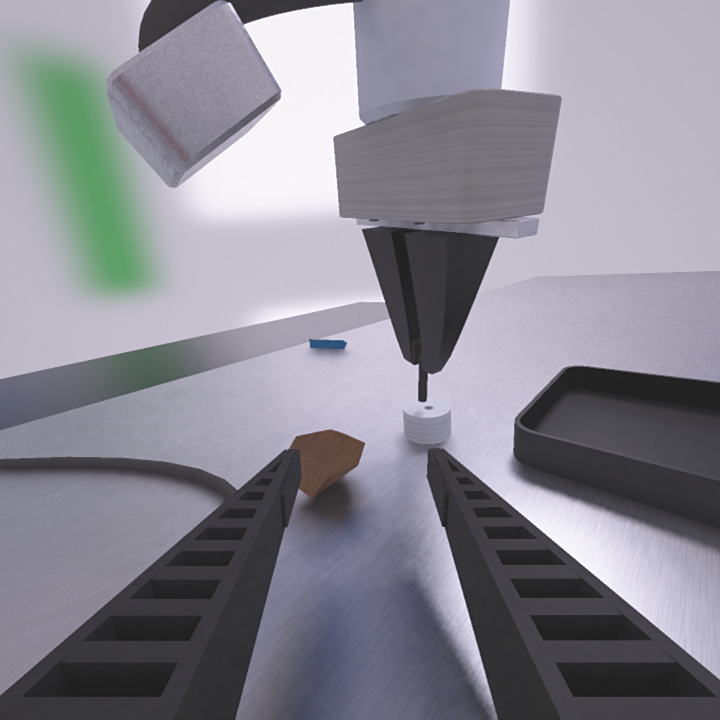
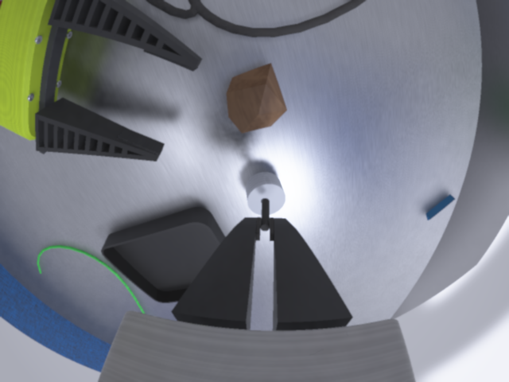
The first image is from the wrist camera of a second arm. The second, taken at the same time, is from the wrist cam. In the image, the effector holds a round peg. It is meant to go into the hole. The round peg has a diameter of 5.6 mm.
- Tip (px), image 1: (422, 400)
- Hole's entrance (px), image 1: (428, 407)
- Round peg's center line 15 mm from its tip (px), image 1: (423, 378)
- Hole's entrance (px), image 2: (264, 201)
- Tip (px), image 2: (265, 201)
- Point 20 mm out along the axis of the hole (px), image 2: (268, 218)
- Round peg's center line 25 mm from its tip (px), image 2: (265, 223)
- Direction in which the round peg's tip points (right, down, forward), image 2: [0.06, -0.50, 0.86]
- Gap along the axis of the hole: 7 mm
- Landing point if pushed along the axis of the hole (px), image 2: (264, 195)
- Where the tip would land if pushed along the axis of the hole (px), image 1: (422, 410)
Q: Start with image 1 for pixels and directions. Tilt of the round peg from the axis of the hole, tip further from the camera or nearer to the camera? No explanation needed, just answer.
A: Further
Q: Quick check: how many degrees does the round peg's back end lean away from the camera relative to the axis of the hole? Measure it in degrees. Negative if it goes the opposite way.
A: -10
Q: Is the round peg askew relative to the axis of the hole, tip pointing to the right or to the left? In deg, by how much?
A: Left, 3 deg
